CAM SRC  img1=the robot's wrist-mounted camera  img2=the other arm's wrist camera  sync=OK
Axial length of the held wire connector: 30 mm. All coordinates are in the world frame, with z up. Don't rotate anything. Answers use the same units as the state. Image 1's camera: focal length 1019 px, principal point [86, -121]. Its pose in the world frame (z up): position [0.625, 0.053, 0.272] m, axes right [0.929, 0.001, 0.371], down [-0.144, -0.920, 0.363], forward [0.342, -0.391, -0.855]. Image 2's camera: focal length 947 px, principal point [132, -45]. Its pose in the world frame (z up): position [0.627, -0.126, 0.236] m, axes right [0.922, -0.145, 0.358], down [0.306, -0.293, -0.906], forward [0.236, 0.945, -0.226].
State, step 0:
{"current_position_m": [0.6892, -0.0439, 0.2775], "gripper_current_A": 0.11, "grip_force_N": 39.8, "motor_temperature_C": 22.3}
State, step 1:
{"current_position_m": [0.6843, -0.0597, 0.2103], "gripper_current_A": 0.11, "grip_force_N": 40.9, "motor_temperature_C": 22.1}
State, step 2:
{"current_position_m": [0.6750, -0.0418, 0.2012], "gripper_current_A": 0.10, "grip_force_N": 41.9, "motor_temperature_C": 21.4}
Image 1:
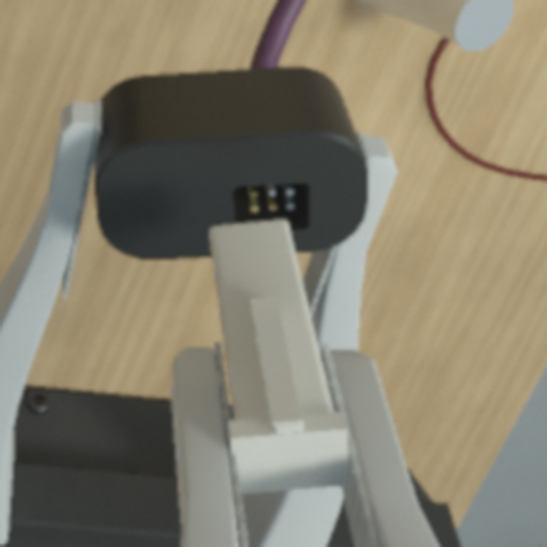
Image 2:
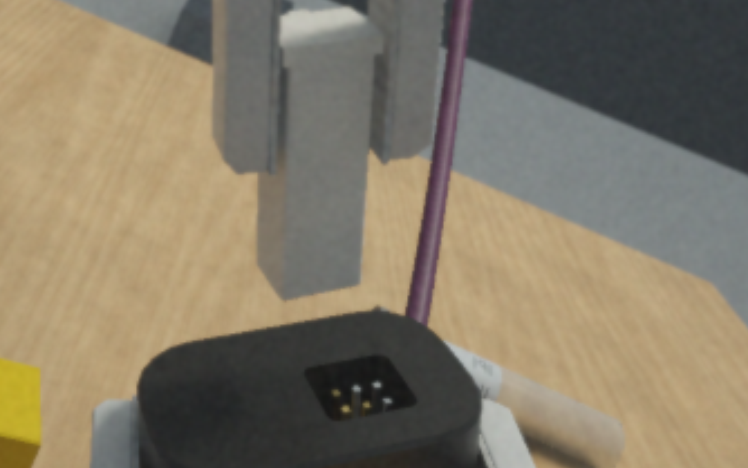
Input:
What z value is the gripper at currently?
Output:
0.2012 m
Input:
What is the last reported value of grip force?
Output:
41.9 N
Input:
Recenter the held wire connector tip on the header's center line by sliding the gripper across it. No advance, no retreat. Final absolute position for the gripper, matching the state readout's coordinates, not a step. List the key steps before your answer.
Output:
Now at [0.6750, -0.0418, 0.2012]
Move by [0.0046, -0.0046, 0.0019]
x: 0.6750 + 0.0046 = 0.6796
y: -0.0418 - 0.0046 = -0.0464
z: 0.2012 + 0.0019 = 0.2031
So: [0.6796, -0.0464, 0.2031]
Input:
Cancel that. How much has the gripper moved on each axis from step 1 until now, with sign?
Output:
[-0.0093, 0.0179, -0.0091]
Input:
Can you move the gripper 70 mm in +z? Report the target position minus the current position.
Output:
[0.0000, 0.0000, 0.0700]
